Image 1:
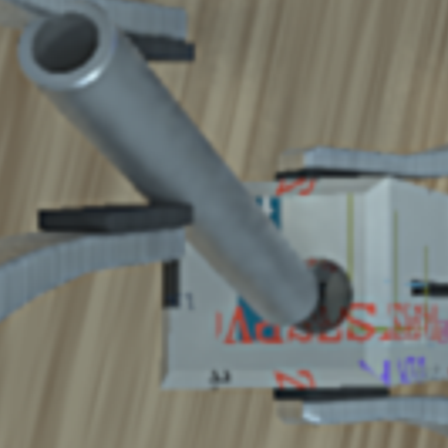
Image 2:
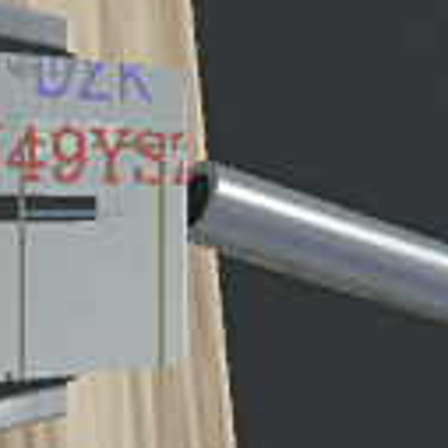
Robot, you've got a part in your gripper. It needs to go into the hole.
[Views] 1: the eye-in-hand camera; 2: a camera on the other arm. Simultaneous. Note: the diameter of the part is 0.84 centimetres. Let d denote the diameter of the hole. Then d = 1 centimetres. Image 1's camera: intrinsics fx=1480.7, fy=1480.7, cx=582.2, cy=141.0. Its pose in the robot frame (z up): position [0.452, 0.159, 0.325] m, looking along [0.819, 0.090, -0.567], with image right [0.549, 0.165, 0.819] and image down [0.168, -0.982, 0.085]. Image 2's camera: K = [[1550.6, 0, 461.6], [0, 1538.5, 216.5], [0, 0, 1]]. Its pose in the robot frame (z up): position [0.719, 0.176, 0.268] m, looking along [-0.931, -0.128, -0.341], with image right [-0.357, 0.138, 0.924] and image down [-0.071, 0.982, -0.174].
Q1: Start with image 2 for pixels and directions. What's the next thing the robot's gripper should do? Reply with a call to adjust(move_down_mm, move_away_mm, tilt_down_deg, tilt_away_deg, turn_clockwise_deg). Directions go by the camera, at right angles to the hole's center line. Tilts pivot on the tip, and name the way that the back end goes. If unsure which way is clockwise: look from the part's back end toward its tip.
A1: adjust(-0.2, -1.4, -16, 7, 0)
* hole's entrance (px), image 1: (316, 296)
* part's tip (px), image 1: (285, 293)
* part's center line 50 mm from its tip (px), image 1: (144, 133)
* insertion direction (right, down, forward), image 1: [0.20, 0.12, 0.97]
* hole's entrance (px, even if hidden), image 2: (144, 197)
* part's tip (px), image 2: (193, 200)
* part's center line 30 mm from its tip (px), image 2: (421, 275)
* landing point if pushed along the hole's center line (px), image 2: (136, 199)
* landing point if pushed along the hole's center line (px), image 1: (306, 294)
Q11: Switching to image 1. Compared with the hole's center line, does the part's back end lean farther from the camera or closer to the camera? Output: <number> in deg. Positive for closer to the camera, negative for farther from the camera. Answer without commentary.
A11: 6
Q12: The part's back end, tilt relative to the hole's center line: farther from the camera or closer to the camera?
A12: closer
